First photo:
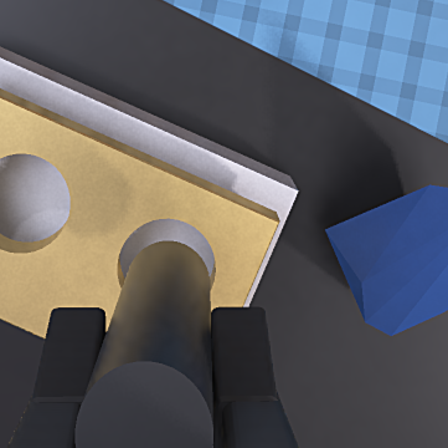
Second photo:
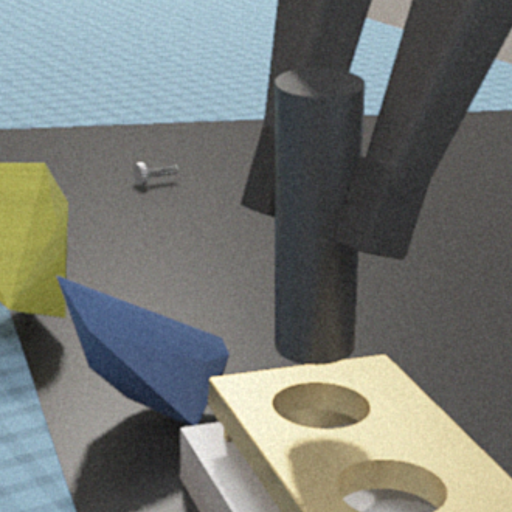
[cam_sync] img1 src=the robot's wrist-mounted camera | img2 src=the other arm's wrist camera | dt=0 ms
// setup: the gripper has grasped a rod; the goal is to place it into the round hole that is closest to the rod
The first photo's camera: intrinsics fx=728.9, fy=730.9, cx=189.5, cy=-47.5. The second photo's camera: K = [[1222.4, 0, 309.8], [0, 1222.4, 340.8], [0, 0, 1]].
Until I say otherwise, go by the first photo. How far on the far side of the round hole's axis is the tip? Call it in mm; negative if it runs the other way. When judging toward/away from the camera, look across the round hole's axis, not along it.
-3.0

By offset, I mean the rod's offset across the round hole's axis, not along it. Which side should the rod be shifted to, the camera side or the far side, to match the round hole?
The far side, 3.0 mm.

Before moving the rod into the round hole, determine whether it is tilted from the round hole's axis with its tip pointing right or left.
Right

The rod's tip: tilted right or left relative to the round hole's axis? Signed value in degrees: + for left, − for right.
-2

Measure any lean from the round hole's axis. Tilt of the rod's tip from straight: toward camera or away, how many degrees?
Away, 5°
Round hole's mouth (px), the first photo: (166, 268)
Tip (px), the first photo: (168, 284)
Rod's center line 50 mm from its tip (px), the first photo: (151, 390)
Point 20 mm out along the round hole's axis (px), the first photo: (164, 305)
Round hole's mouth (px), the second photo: (321, 404)
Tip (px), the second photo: (314, 344)
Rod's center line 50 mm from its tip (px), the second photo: (319, 141)
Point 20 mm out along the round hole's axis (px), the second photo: (326, 329)
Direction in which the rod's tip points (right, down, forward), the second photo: [-0.02, 0.86, 0.51]
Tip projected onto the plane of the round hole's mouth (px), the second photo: (310, 407)
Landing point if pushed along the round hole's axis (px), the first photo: (169, 256)

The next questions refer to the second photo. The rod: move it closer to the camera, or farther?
Farther

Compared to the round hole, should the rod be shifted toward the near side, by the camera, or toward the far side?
Toward the far side, 1.7 mm.
